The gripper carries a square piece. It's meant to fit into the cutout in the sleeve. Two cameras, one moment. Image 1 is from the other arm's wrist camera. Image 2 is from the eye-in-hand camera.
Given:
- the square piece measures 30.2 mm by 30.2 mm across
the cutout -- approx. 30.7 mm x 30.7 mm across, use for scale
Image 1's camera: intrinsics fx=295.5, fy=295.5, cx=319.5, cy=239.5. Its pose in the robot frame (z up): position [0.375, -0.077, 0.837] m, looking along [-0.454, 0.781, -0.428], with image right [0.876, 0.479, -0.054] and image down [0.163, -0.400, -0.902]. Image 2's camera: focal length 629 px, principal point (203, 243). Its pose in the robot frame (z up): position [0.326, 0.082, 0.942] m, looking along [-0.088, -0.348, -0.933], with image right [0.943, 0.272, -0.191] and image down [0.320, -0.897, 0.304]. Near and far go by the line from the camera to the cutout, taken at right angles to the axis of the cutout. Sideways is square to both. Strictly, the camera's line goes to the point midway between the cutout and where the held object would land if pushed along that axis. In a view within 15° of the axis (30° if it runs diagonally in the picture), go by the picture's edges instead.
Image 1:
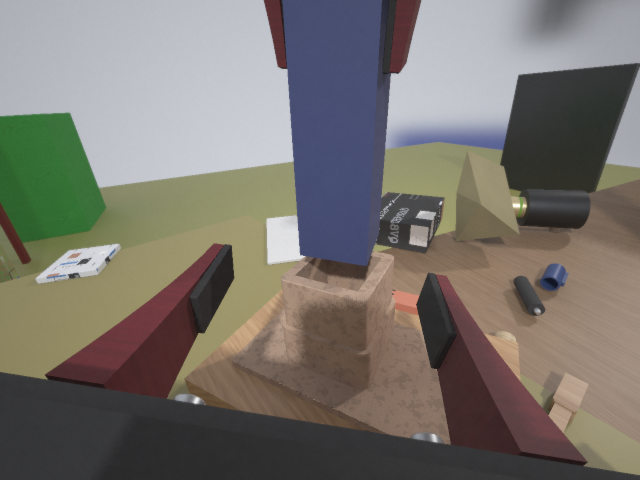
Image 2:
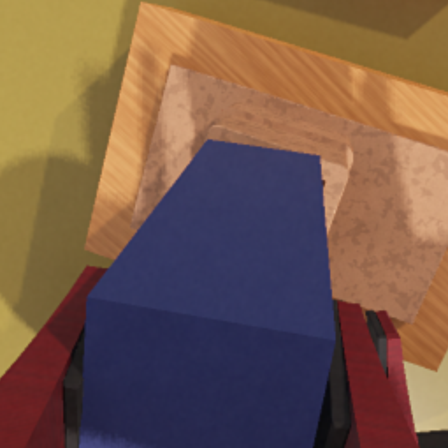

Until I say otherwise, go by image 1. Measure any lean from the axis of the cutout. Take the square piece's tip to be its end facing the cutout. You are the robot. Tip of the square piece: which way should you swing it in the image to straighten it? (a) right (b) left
a
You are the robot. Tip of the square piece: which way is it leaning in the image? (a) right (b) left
b
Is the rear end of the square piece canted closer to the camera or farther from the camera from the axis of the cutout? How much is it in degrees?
3° closer
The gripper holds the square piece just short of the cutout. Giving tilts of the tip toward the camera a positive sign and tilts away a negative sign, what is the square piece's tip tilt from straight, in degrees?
-3°
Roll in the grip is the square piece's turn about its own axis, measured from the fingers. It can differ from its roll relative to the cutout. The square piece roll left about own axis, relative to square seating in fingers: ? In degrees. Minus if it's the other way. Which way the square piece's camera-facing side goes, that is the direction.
0
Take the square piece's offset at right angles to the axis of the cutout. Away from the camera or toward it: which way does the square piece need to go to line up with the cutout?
toward
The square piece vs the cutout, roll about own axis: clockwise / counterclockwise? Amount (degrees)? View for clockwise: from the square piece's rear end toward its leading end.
9° counterclockwise
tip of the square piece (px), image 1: (341, 244)
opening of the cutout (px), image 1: (339, 266)
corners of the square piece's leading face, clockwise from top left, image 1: (321, 227), (378, 234), (366, 266), (299, 255)
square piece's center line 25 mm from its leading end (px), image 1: (341, 194)
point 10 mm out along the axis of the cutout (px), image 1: (339, 247)
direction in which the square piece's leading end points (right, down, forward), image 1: [0.03, 0.88, 0.47]
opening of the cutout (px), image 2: (257, 213)
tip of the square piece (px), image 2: (255, 201)
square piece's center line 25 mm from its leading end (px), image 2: (247, 231)
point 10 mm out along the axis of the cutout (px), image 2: (253, 223)
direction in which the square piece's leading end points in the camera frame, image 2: [0.15, -0.35, 0.93]
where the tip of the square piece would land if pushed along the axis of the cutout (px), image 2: (258, 193)
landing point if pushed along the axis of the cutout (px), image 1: (341, 260)
